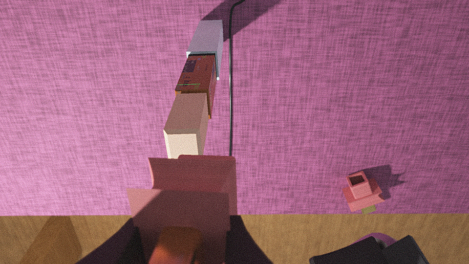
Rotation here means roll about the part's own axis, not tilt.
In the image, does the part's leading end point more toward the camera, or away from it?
Away
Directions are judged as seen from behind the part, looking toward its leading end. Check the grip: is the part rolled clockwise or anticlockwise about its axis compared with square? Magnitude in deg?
Clockwise, 0.3°
